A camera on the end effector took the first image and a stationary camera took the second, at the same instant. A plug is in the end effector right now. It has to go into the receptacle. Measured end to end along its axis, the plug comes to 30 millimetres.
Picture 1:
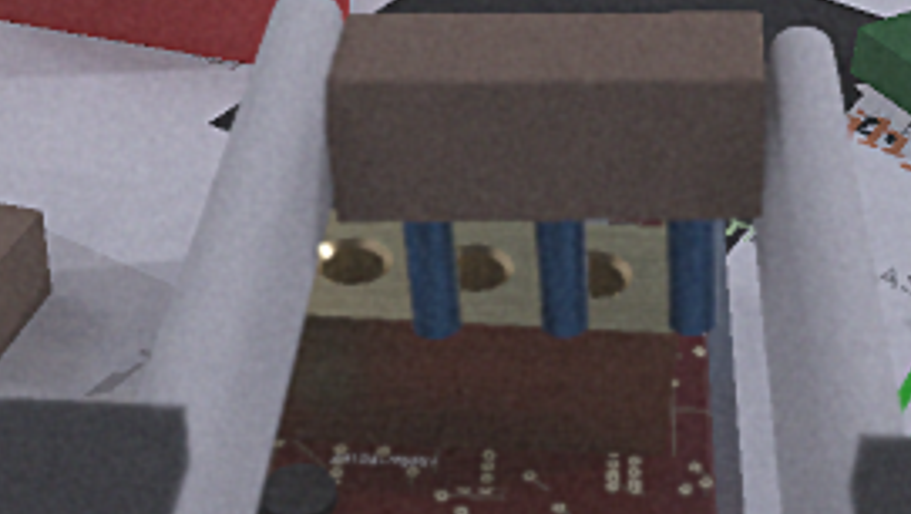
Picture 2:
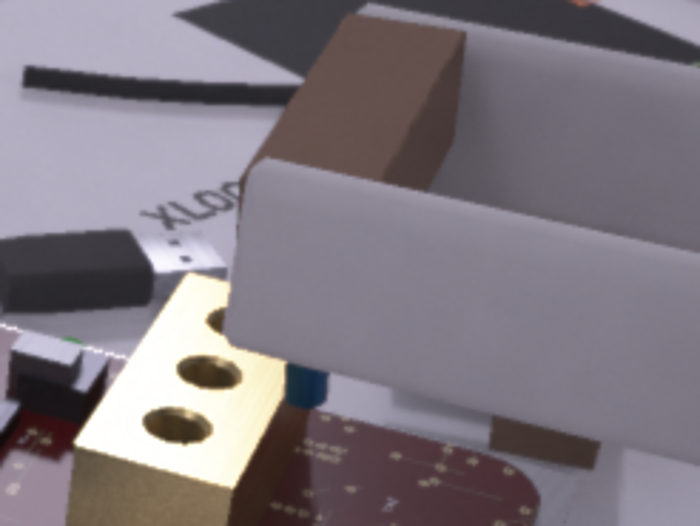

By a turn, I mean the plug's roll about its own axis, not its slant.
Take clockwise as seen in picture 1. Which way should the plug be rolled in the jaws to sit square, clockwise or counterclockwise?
counterclockwise
